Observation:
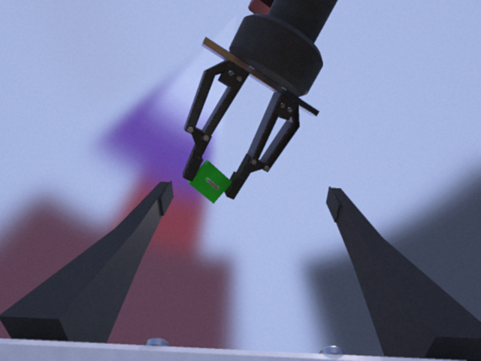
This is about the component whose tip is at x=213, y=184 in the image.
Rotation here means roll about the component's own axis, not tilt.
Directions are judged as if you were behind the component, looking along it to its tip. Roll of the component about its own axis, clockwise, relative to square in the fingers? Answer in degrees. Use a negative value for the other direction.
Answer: -16
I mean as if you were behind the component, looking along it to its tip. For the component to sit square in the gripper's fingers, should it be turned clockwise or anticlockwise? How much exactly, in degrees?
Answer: 16° clockwise
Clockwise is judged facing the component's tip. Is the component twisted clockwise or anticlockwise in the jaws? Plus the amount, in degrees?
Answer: 16° clockwise
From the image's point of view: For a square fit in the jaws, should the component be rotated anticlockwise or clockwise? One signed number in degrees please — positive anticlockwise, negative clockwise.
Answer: +16
